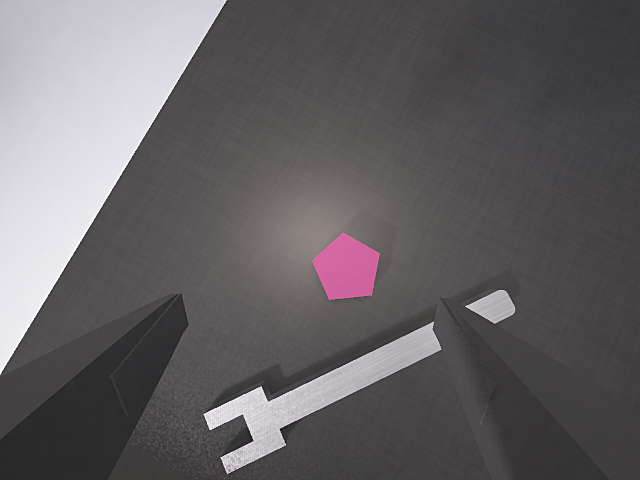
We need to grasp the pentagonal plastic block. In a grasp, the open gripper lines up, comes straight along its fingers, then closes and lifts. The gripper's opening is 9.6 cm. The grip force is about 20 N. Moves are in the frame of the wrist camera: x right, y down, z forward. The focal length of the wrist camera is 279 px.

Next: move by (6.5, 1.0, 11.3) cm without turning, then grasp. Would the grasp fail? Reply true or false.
true

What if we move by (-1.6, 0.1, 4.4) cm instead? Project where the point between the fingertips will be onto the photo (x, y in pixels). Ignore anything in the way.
(282, 293)

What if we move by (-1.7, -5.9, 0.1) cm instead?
(264, 159)

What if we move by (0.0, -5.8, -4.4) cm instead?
(302, 105)

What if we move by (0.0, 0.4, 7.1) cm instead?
(313, 289)

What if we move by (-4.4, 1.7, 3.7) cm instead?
(225, 326)

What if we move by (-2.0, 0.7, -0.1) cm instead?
(256, 331)

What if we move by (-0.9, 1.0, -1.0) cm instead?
(283, 348)
